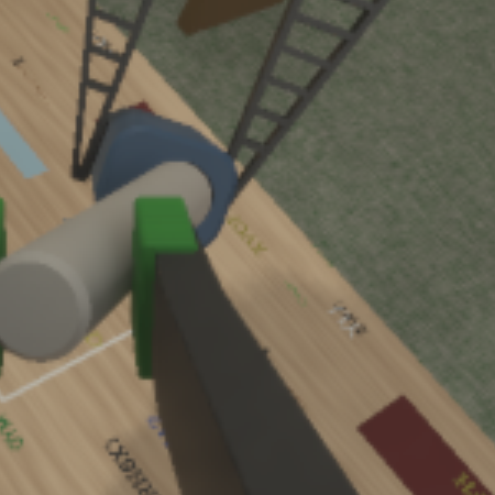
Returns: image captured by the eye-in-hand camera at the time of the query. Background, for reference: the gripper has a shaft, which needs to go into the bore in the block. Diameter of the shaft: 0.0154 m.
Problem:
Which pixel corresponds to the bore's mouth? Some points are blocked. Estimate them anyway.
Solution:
x=178, y=196
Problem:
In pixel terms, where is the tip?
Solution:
x=177, y=195
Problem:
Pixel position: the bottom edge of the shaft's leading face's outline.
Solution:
x=177, y=223
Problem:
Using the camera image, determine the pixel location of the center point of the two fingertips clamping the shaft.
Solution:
x=69, y=261
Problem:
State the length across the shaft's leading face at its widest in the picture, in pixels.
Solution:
59 px
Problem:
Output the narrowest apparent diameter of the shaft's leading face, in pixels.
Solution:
57 px
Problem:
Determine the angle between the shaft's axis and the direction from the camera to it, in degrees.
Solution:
14.4°
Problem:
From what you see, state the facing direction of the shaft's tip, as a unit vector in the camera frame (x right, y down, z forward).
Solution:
[0.29, -0.19, 0.94]
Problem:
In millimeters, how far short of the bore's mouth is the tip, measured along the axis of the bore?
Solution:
Can't tell exactly when looking along the axis: probably 3 to 28 mm. A side view would help.
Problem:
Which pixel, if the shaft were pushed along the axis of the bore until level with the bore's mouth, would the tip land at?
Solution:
x=173, y=188
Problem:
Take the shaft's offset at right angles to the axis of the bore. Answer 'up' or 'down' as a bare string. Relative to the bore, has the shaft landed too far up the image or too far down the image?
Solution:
up
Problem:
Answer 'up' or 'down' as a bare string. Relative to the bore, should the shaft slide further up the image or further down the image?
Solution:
down
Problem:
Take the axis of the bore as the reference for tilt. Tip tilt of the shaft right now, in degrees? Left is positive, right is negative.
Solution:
-17.1°
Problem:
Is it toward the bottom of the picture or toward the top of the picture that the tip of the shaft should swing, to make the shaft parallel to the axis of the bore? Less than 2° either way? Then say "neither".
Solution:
neither
